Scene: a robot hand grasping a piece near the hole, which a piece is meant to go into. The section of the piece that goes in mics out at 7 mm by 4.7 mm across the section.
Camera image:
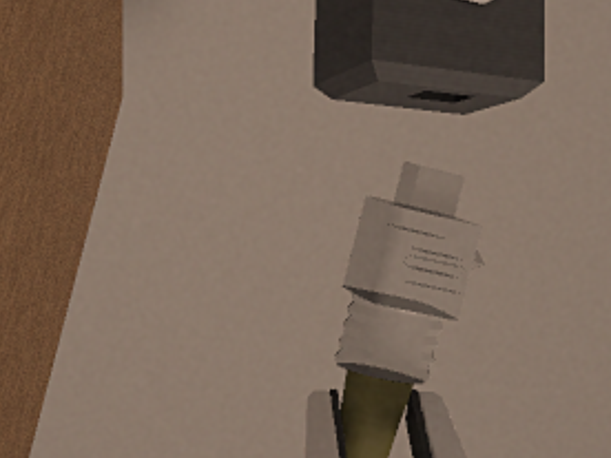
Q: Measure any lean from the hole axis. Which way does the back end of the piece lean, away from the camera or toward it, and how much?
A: Away from the camera, 8 degrees.
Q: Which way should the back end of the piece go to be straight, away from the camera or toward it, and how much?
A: Toward the camera, 8 degrees.
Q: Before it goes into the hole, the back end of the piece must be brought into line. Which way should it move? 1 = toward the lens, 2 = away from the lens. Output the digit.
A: 1
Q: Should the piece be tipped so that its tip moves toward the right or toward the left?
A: Its tip should move toward the left.
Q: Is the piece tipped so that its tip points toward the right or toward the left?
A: Its tip points toward the right.
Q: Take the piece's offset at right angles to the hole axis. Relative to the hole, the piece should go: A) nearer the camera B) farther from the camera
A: A
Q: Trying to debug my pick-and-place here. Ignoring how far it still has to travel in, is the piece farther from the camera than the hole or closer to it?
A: Farther
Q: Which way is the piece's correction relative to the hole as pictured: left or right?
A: Right
